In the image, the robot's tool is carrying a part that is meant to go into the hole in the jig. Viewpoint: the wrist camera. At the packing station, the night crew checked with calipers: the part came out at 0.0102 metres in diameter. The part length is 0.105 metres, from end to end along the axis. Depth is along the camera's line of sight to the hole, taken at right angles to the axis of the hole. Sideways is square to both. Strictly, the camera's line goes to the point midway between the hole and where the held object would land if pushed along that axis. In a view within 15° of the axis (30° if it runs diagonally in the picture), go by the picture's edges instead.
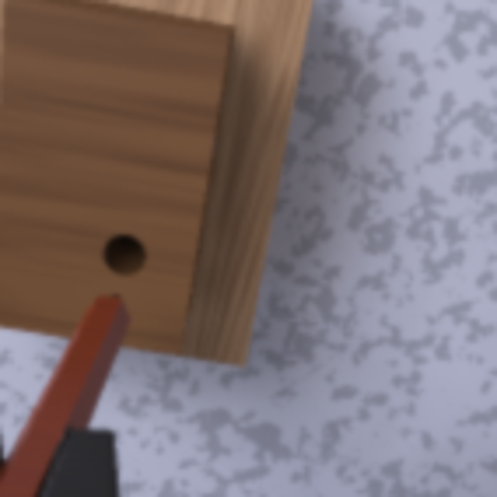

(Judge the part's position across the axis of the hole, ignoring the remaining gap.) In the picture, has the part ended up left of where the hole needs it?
No

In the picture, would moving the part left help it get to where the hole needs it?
Yes

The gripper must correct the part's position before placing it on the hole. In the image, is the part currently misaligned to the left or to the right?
To the right
